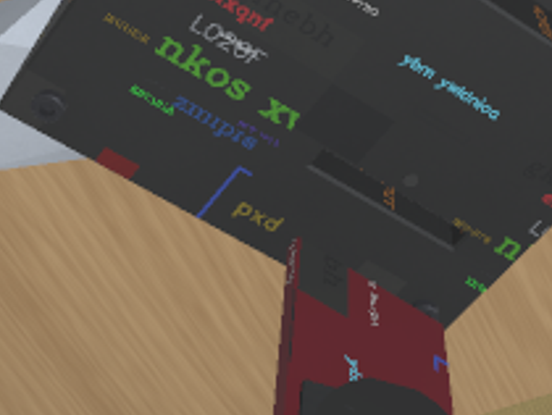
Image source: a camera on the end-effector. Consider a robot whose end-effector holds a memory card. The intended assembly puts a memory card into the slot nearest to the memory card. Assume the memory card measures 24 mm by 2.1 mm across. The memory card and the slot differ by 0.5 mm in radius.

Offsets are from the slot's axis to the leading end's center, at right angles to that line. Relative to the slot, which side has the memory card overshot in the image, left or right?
Left

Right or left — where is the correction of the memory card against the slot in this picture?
Right

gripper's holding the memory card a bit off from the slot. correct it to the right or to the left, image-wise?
to the right

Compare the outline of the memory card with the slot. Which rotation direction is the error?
Clockwise

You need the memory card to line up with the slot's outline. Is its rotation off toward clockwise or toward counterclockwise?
It's off toward clockwise.

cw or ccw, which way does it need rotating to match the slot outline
ccw

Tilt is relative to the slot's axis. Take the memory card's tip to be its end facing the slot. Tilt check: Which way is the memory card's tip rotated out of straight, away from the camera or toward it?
The tip is rotated 2.8° away from the camera.

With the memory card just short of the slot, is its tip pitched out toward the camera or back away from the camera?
Back away from the camera

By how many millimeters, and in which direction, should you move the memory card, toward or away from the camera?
3.9 mm toward the camera

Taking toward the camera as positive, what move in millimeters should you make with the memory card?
3.9 mm
